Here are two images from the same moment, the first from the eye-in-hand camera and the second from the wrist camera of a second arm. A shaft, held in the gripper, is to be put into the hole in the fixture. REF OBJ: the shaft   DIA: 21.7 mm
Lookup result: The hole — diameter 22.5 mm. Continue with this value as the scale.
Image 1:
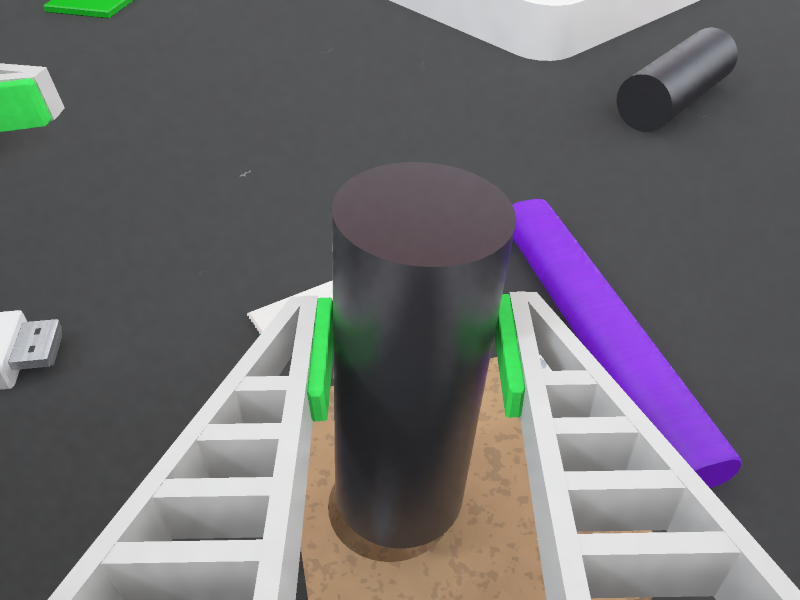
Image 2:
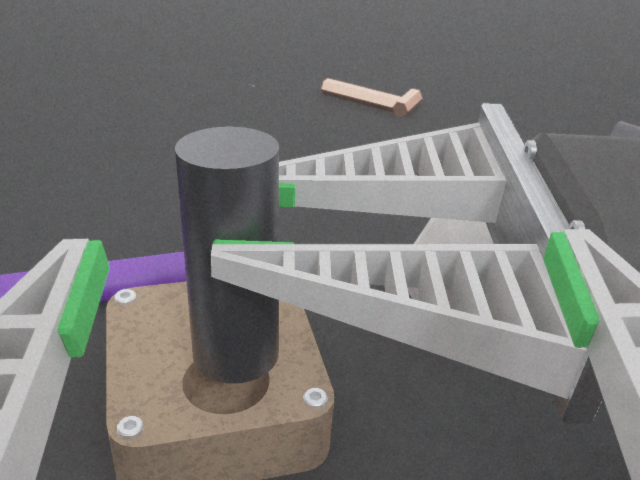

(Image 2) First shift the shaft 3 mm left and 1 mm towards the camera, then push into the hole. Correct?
Not yet. Swing the shaft's tail end 3 degrees towards the camera, pivoting on its leading end. Then make that move, and push it straight in.
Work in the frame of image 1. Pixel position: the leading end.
(399, 489)
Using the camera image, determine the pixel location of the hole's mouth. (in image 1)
(390, 503)
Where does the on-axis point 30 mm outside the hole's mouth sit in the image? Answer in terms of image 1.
(388, 395)
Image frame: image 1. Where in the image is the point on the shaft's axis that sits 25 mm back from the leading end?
(408, 391)
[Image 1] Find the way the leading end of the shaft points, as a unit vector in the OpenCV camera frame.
[-0.06, 0.75, 0.66]
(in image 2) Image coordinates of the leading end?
(236, 353)
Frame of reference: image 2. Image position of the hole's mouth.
(226, 380)
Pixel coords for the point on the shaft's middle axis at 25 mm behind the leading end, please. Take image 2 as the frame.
(232, 272)
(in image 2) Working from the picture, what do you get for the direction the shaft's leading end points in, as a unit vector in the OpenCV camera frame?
[-0.03, 0.85, 0.52]
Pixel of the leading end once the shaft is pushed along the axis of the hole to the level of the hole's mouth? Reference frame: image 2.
(236, 376)
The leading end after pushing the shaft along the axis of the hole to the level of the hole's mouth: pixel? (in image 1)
(399, 515)
